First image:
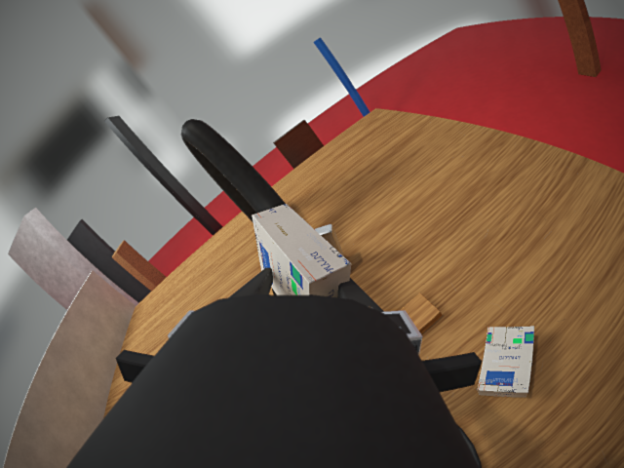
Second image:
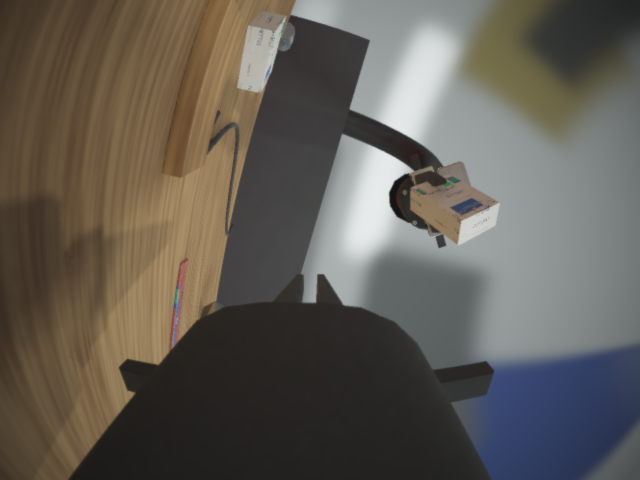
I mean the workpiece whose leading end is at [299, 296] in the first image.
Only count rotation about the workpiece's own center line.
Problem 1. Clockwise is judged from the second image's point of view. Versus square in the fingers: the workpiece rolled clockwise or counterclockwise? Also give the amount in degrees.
clockwise, 32°
